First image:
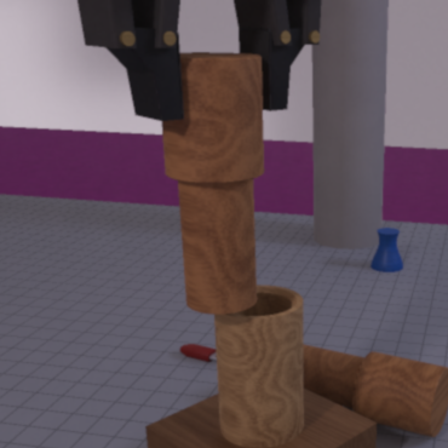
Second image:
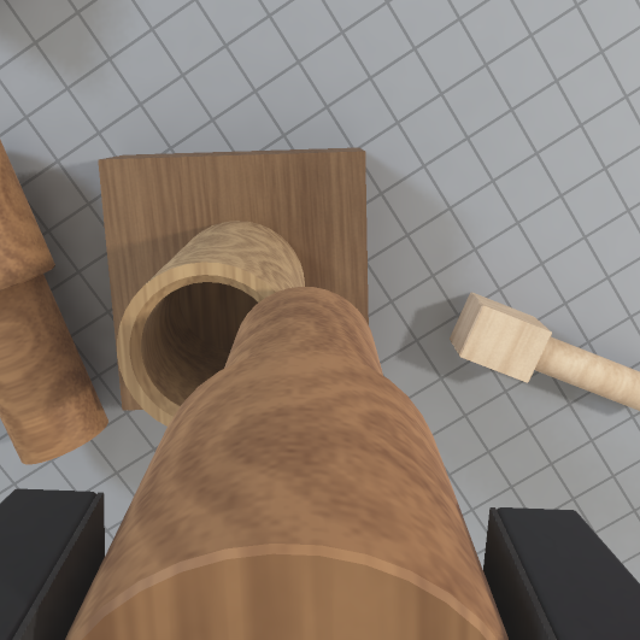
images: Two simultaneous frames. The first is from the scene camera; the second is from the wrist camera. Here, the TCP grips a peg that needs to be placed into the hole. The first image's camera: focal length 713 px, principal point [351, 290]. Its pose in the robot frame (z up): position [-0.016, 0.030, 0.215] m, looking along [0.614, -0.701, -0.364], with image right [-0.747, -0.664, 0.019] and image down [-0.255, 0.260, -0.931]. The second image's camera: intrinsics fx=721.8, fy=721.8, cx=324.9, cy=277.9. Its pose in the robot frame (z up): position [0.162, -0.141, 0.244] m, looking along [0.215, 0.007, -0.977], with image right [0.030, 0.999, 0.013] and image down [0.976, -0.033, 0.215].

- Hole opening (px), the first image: [258, 300]
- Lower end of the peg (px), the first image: [221, 300]
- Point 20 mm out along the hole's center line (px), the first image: [257, 258]
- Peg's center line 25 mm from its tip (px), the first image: [219, 244]
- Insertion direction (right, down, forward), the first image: [-0.02, 0.93, 0.36]
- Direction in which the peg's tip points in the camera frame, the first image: [-0.02, 0.93, 0.36]
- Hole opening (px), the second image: [208, 352]
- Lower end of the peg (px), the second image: [304, 355]
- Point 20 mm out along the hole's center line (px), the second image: [193, 385]
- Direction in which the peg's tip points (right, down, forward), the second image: [-0.01, -0.21, 0.98]
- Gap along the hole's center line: 7 mm
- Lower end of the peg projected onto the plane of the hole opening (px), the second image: [305, 346]
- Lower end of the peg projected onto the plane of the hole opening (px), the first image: [222, 314]
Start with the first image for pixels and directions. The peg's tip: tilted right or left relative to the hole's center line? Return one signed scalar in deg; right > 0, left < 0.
0
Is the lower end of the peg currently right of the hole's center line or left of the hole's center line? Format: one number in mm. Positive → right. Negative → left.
-16
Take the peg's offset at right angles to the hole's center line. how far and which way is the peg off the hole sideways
16 mm left
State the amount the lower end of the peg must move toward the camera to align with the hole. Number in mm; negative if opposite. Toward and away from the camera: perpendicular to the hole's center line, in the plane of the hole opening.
-14
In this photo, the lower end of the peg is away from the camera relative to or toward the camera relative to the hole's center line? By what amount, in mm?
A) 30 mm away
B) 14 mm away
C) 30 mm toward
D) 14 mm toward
D
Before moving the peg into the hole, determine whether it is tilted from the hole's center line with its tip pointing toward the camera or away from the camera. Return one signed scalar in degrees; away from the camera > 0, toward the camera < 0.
0
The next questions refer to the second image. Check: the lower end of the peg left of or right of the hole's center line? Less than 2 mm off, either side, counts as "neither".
Right
